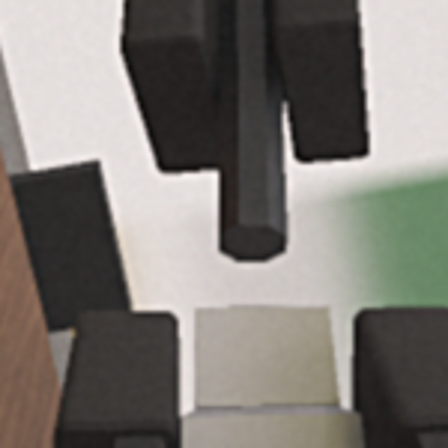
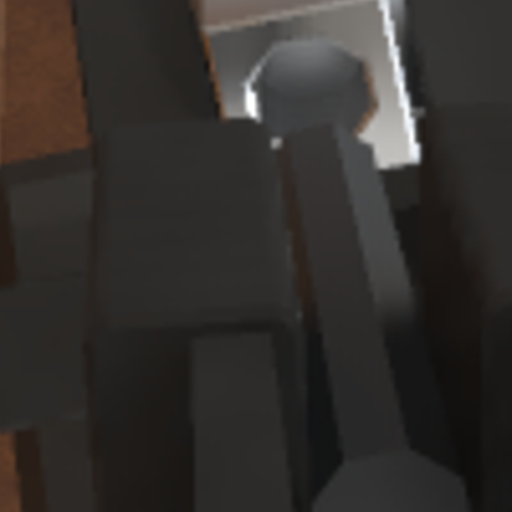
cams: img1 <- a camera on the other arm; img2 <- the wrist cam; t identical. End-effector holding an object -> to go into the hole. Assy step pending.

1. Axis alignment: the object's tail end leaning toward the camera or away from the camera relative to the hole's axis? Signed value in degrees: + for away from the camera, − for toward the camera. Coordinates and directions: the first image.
-1
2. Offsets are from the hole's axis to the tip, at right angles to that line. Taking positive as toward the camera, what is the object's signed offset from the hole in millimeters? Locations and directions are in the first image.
+1.7 mm
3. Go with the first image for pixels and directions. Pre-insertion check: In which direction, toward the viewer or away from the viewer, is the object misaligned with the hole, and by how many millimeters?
Toward the viewer, 1.7 mm
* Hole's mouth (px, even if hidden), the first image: [258, 338]
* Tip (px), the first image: [252, 244]
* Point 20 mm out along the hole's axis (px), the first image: [248, 188]
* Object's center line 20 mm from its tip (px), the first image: [250, 106]
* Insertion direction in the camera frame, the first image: [0.01, 0.76, -0.66]
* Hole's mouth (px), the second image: [311, 97]
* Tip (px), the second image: [321, 178]
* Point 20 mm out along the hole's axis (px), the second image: [322, 213]
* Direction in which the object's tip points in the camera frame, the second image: [-0.05, -0.24, 0.97]
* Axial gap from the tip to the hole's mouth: 10.9 mm
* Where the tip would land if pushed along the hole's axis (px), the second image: [315, 118]
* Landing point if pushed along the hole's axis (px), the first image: [258, 330]
